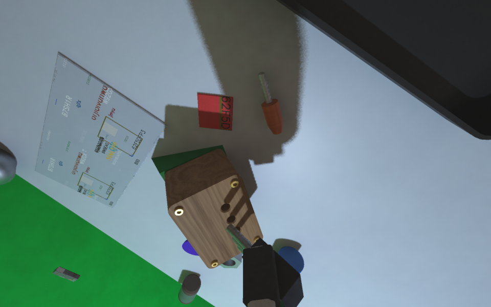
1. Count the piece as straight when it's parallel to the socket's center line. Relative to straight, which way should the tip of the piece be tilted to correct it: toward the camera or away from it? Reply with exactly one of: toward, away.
away

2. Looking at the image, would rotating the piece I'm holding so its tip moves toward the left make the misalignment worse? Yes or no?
Yes

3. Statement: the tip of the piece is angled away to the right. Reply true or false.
false

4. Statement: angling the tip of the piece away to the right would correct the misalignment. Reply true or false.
true

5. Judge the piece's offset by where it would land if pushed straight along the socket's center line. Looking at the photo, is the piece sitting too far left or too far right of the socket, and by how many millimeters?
Too far left, 2.6 mm

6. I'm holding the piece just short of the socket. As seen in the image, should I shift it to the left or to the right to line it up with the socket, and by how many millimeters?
To the right, 2.6 mm

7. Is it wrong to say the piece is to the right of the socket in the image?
Yes

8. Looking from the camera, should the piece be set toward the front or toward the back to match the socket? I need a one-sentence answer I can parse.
It should be set toward the front.

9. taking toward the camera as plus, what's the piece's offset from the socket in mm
-3.9 mm

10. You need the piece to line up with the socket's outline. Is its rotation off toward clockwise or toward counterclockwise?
It's off toward counterclockwise.

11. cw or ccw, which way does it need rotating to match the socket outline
cw
